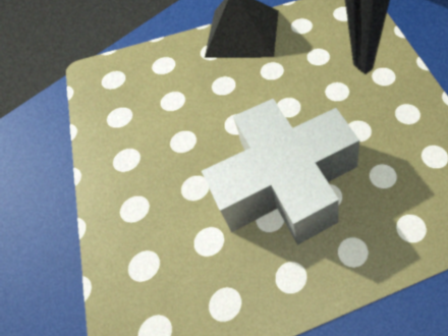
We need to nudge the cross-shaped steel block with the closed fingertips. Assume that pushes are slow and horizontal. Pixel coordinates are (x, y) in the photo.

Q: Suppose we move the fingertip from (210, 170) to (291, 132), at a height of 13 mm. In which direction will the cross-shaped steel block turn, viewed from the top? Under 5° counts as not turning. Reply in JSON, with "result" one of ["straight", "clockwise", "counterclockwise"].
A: {"result": "clockwise"}

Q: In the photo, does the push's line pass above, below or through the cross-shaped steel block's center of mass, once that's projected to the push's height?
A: Above it

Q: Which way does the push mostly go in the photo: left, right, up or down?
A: right
